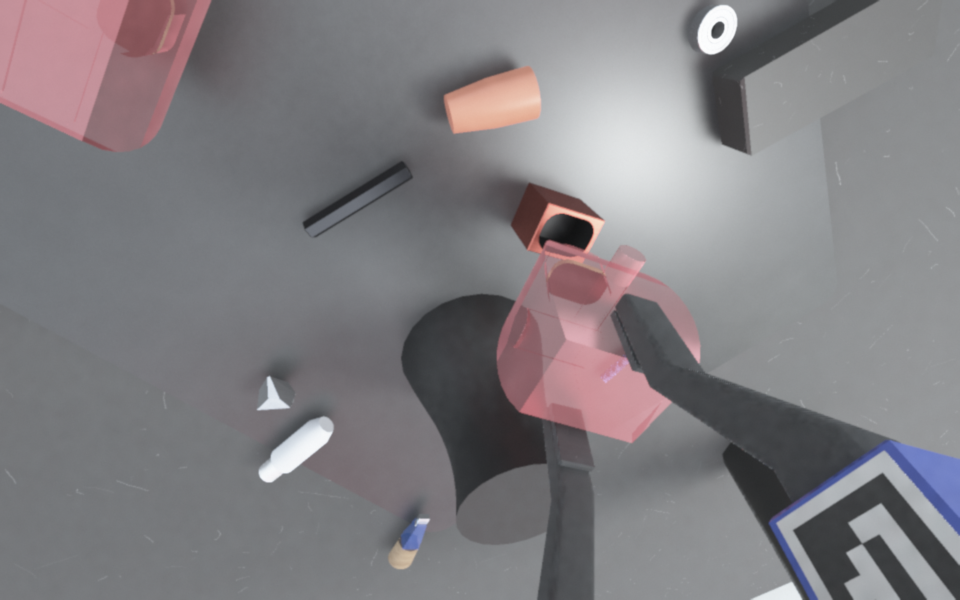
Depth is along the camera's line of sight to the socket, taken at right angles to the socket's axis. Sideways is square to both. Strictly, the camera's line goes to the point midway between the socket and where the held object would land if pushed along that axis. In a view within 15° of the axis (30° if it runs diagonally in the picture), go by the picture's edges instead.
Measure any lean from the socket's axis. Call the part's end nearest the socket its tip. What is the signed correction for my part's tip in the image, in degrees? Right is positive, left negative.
-13.6°
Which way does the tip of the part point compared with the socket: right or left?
Right
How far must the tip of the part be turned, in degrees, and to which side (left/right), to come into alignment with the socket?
13.6 degrees, left
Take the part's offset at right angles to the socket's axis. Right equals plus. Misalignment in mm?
-5.3 mm
